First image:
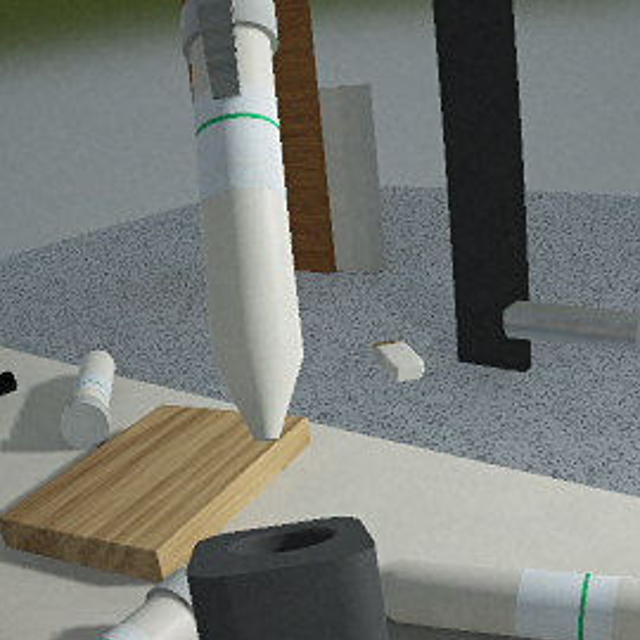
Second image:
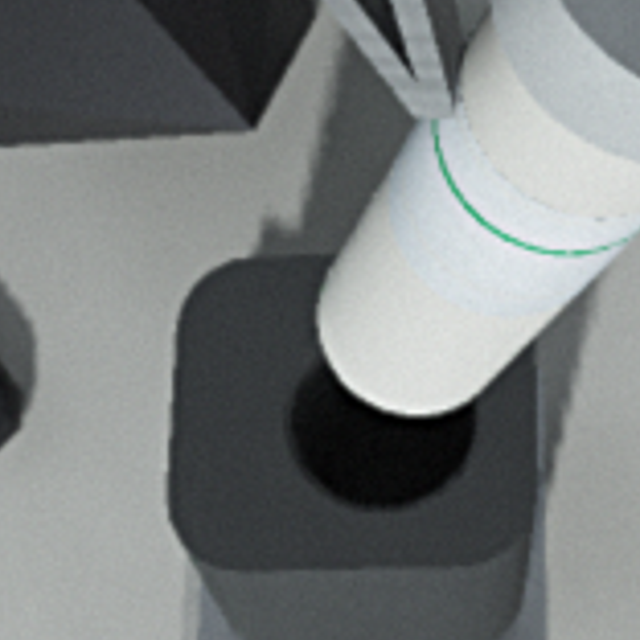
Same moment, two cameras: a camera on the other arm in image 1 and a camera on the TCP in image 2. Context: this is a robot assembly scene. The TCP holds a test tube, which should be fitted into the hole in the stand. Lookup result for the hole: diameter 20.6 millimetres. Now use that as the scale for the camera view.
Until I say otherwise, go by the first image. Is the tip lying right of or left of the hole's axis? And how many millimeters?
0.2 mm right
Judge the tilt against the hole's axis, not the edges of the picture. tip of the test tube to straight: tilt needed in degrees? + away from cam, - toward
+13°
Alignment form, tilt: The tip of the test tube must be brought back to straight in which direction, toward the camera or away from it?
The tip must be brought back 13° away from the camera.
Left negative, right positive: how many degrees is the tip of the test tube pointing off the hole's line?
-2°
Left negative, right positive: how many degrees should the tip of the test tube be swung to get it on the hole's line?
2°
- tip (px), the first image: (267, 440)
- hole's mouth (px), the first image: (281, 540)
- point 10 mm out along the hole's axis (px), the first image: (274, 491)
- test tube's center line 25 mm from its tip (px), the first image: (254, 319)
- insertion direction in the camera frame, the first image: [0.14, 0.99, 0.06]
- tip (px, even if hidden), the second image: (381, 361)
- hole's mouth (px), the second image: (384, 412)
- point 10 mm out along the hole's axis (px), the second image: (381, 387)
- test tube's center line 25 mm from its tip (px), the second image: (434, 293)
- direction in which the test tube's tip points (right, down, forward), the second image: [-0.29, 0.40, 0.87]
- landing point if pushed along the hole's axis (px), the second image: (387, 413)
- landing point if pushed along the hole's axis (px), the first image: (282, 539)
